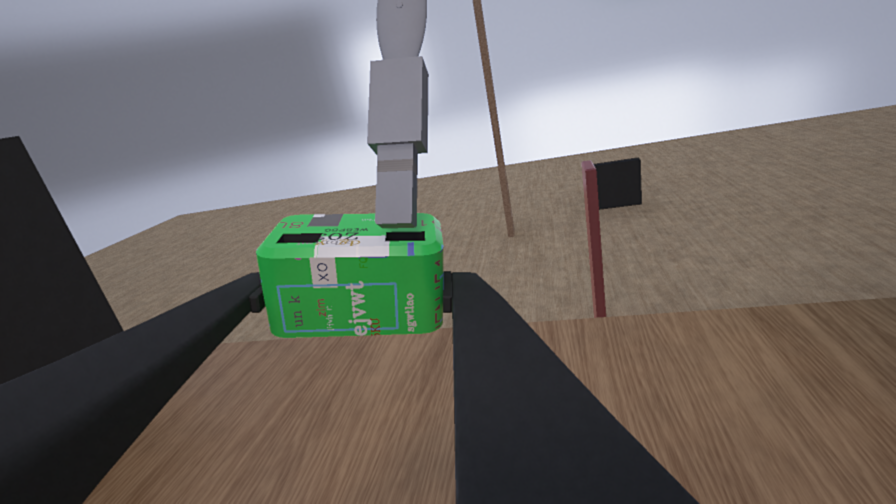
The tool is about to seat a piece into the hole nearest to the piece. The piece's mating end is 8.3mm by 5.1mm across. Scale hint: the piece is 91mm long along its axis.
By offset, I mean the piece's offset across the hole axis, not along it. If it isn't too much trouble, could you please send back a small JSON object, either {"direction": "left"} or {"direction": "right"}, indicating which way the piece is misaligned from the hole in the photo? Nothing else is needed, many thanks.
{"direction": "left"}
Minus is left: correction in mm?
2 mm
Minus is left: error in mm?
-2 mm
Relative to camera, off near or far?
Near
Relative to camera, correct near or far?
Far
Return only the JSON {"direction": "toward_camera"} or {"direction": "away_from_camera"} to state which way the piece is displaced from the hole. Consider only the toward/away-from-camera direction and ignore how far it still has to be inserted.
{"direction": "toward_camera"}
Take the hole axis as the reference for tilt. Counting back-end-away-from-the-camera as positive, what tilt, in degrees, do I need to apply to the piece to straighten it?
-33 degrees
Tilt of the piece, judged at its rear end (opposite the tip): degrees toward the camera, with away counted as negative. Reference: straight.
-33°
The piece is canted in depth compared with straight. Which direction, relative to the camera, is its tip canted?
Toward the camera
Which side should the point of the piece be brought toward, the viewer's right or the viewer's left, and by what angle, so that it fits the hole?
The viewer's right, 3°
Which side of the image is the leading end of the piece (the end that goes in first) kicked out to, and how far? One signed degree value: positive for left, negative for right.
3°
